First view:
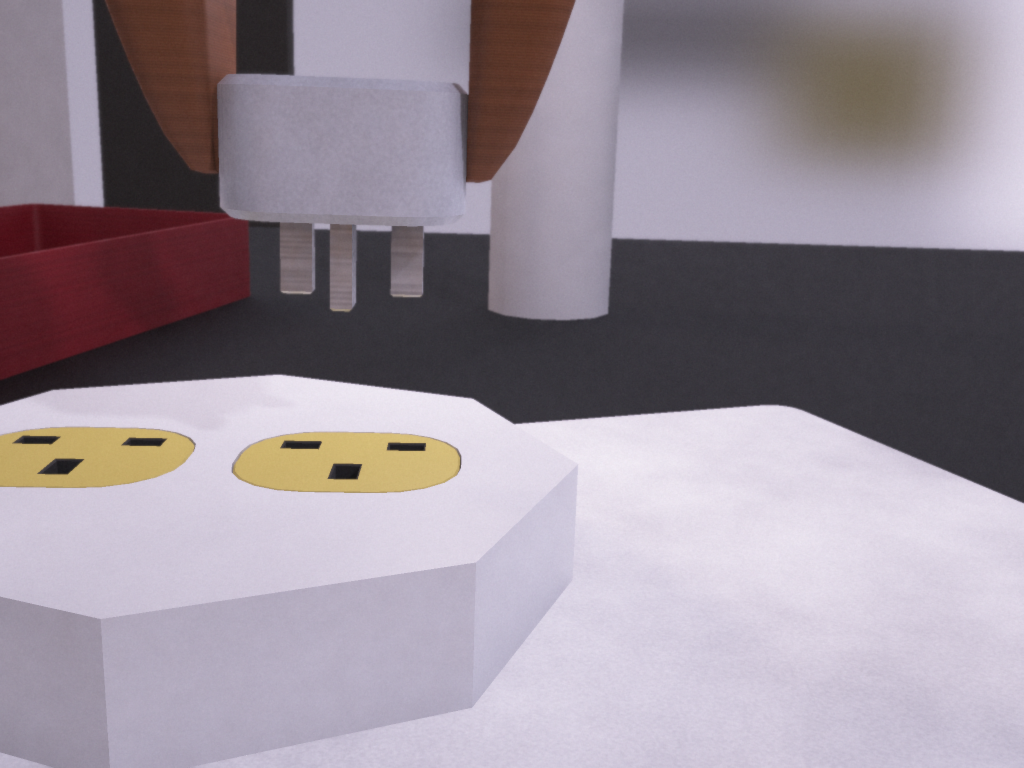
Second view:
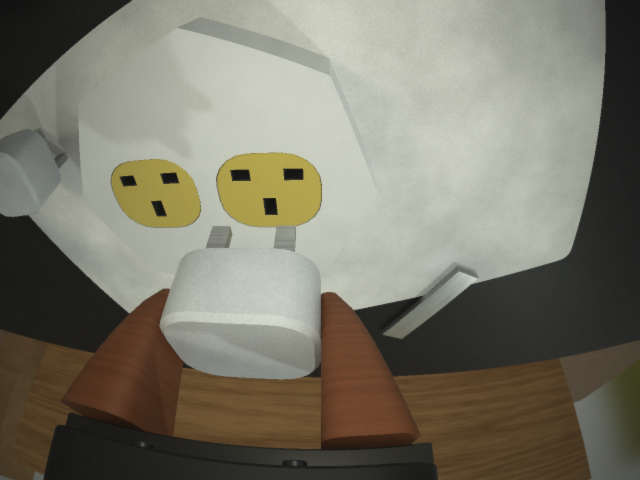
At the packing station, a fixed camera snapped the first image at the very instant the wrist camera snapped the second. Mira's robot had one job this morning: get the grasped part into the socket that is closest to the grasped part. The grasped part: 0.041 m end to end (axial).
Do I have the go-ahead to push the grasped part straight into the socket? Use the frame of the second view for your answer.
Yes. It's lined up and straight, so guide it straight in.
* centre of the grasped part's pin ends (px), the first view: (347, 301)
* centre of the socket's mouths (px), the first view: (349, 459)
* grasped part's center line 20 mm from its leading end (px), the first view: (347, 197)
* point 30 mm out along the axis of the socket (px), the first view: (348, 312)
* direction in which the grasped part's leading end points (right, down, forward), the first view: [-0.04, 0.97, 0.23]
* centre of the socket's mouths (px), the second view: (268, 193)
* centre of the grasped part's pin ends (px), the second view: (257, 248)
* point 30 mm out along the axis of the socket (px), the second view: (259, 243)
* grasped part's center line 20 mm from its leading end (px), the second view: (250, 294)
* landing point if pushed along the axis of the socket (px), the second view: (268, 193)
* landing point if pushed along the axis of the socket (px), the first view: (348, 459)
